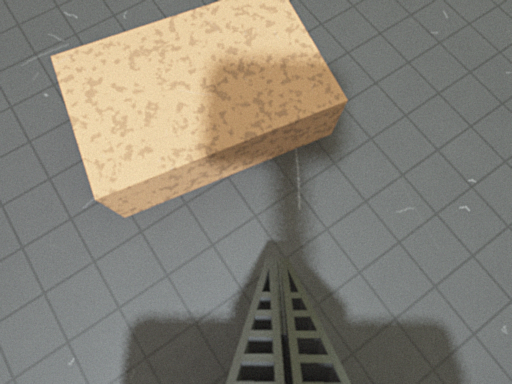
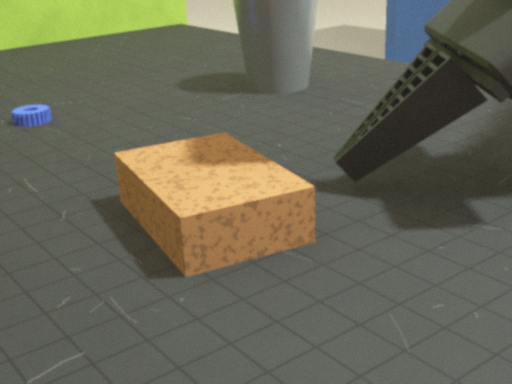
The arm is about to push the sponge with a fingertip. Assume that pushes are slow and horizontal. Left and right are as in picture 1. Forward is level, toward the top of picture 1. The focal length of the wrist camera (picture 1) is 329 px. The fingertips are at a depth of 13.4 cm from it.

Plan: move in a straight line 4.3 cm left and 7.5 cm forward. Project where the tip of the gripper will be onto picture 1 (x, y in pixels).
(182, 111)

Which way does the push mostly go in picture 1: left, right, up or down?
up

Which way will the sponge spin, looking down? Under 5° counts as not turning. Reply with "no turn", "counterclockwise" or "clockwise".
clockwise

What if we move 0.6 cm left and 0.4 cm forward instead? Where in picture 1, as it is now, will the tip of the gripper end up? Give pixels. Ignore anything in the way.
(261, 265)

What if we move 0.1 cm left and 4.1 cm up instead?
(281, 266)

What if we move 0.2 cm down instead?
(275, 274)
